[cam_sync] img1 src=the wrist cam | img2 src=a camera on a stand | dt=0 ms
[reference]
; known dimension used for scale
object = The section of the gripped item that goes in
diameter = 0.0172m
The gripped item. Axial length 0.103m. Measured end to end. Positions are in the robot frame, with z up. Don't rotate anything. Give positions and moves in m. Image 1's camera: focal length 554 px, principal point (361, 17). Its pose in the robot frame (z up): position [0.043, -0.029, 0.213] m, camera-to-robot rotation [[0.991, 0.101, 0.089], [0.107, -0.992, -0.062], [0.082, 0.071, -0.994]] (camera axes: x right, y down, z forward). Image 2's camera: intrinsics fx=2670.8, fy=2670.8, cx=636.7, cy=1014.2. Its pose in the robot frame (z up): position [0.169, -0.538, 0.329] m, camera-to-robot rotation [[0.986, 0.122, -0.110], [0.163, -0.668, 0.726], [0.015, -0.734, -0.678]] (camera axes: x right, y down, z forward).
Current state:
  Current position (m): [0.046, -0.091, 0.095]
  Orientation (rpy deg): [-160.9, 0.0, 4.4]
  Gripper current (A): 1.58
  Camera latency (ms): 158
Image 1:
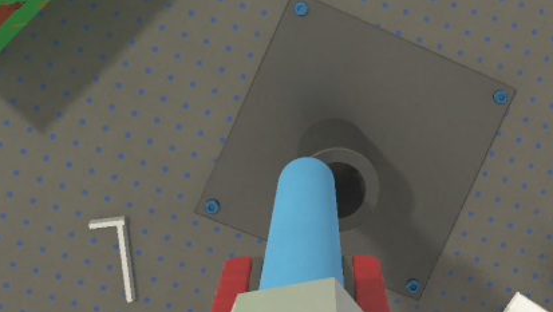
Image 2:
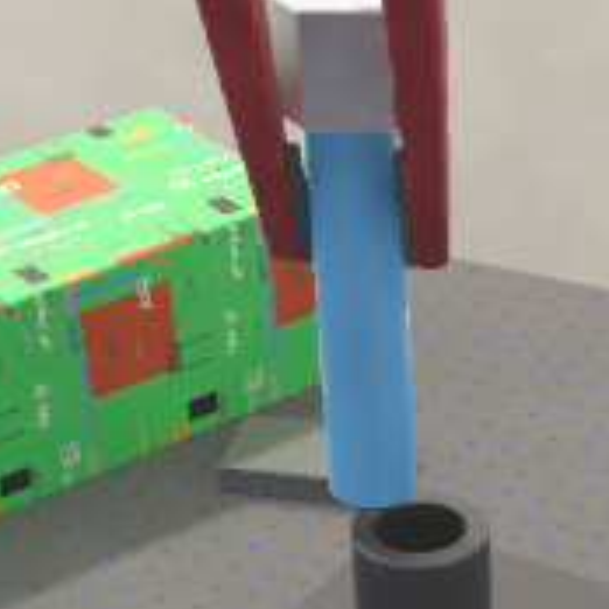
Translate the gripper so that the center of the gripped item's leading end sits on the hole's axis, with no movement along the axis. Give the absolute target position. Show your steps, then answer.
Now at [0.046, -0.091, 0.095]
Move by [0.010, -0.004, 0.000]
x: 0.046 + 0.010 = 0.056
y: -0.091 - 0.004 = -0.095
z: 0.095 + 0.000 = 0.095
So: [0.056, -0.095, 0.095]

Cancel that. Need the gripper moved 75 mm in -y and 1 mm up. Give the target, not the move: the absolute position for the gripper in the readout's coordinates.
[0.046, -0.166, 0.096]

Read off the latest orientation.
[-160.9, 0.0, 4.4]
